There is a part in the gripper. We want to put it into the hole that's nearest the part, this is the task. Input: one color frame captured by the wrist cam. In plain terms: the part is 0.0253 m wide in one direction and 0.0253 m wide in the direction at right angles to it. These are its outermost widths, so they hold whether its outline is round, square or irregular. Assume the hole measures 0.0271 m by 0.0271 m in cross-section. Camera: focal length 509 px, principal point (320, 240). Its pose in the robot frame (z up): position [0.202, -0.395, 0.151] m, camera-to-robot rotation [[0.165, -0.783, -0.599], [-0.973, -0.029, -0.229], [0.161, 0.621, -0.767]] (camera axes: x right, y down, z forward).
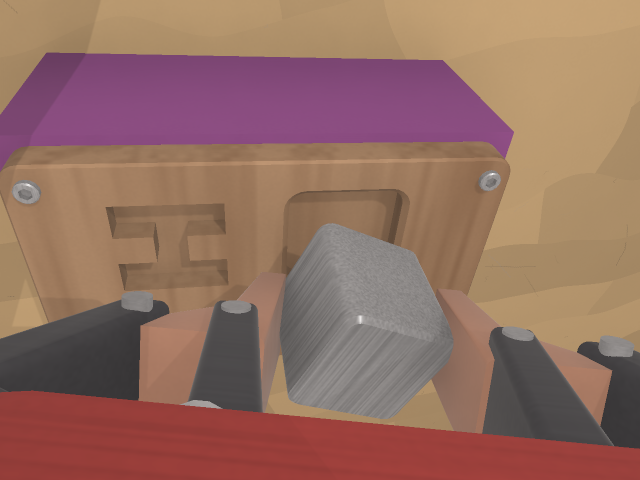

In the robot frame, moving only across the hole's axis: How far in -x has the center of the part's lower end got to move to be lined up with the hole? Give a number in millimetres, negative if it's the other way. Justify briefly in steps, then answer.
Move right ≈ 2.3 mm, along [0.41, -0.91, 0.00]
Move away from the camera ≈ -0.4 mm, along [-0.91, -0.41, 0.00]
x: 2.3 × 0.41 + -0.4 × -0.91 = 1.3 mm
Answer: -1.3
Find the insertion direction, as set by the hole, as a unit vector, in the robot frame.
[0.00, 0.00, -1.00]
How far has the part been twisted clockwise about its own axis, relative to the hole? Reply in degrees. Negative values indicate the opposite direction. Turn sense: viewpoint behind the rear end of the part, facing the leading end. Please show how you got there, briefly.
Across its leading end, its midline runs from (298, 261) to (385, 288)
Matched to the hole, that would run from (292, 279) to (393, 272)
So it's rolled about 25° clockwise
Answer: 25
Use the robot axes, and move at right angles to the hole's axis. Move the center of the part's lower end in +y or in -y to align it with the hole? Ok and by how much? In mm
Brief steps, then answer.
Move right ≈ 2.3 mm, along [0.41, -0.91, 0.00]
Move away from the camera ≈ -0.4 mm, along [-0.91, -0.41, 0.00]
y: 2.3 × -0.91 + -0.4 × -0.41 = -1.9 mm
Answer: -y, 1.9 mm
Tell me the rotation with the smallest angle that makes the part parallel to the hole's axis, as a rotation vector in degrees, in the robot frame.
[0, 0, 0]
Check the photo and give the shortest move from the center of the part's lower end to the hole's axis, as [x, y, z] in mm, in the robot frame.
[1.3, -1.9, 0.0]
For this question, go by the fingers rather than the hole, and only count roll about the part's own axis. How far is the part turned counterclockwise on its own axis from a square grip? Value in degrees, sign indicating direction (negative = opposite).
-25
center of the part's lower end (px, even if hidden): (344, 275)
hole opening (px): (343, 241)
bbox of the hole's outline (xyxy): [286, 193, 406, 285]
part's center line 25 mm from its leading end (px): (371, 365)
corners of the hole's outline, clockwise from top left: (290, 196), (406, 193), (388, 279), (286, 285)
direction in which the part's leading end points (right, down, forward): [-0.17, -0.62, 0.77]
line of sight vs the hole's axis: 41°
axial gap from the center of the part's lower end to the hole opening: 10.9 mm
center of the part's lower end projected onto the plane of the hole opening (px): (335, 245)
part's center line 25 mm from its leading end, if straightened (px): (370, 365)
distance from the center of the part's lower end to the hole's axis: 2.3 mm
